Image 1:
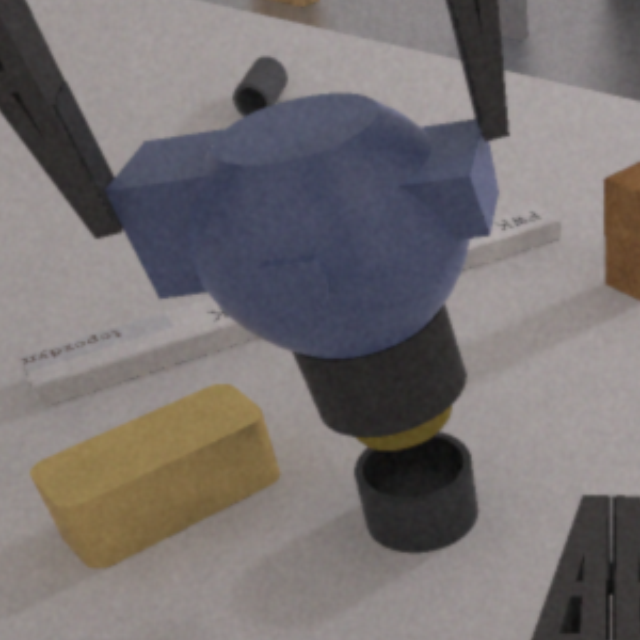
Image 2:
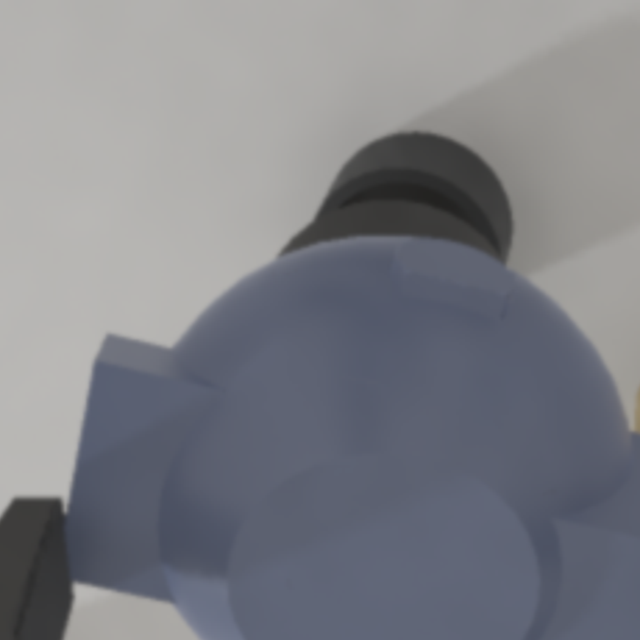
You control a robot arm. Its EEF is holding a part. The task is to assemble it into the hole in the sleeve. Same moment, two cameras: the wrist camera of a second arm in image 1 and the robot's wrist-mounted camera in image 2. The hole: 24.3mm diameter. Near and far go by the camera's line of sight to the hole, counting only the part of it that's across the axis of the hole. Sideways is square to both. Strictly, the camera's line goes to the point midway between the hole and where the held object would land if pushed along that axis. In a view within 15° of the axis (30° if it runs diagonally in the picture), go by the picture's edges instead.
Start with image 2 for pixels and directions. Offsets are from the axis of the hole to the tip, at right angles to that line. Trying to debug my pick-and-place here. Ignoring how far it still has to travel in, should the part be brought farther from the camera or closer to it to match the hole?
Farther

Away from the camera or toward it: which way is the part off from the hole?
toward

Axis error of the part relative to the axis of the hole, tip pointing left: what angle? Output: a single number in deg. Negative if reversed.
9

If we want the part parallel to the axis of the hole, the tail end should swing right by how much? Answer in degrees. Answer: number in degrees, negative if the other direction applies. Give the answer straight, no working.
-9
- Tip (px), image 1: x=403, y=419
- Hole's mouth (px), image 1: x=413, y=464
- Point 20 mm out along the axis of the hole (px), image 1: x=400, y=396
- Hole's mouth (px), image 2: x=403, y=265
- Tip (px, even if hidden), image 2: x=389, y=298
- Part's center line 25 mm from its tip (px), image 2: x=387, y=386
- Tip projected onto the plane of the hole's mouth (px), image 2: x=405, y=258
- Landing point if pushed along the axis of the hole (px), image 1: x=412, y=467
